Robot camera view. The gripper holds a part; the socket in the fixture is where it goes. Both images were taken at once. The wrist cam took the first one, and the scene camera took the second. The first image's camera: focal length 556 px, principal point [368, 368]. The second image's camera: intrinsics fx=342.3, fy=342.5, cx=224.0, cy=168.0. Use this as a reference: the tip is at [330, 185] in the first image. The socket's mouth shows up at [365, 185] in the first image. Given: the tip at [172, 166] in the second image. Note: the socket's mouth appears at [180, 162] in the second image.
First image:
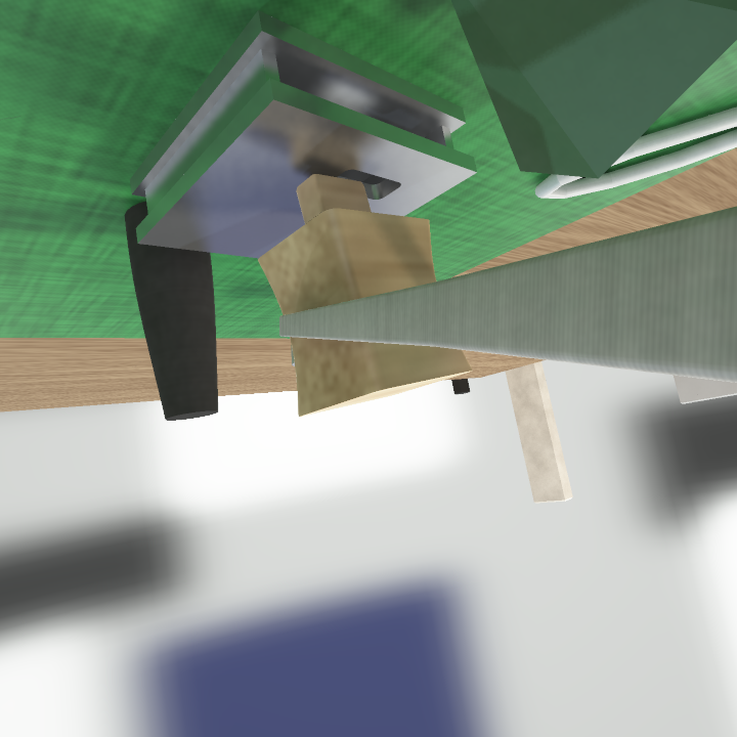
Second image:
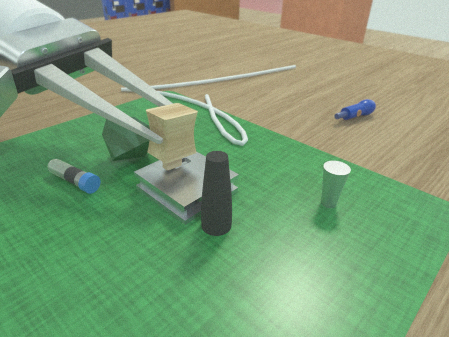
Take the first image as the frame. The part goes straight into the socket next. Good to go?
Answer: Not yet. Swing the part's tail end 5° left and 3° closer to the camera, pivoting on its tip. Move the part 8 mm right and 6 mm farther from the camera. Then push it straight in.
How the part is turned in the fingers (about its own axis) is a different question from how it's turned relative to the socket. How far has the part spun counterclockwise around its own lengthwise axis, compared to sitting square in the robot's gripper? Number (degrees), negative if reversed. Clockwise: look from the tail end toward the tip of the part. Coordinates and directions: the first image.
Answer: -13
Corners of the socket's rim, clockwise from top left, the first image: [323, 187], [349, 167], [404, 183], [378, 200]
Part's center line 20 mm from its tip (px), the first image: [353, 271]
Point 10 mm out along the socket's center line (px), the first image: [372, 226]
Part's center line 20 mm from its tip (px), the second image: [172, 144]
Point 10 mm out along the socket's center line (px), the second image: [180, 152]
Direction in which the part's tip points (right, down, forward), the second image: [-0.07, 0.88, 0.48]
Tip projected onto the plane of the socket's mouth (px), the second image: [172, 167]
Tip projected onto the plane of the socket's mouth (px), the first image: [328, 179]
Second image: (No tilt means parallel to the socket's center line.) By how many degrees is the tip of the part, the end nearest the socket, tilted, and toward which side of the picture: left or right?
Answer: 4° to the left
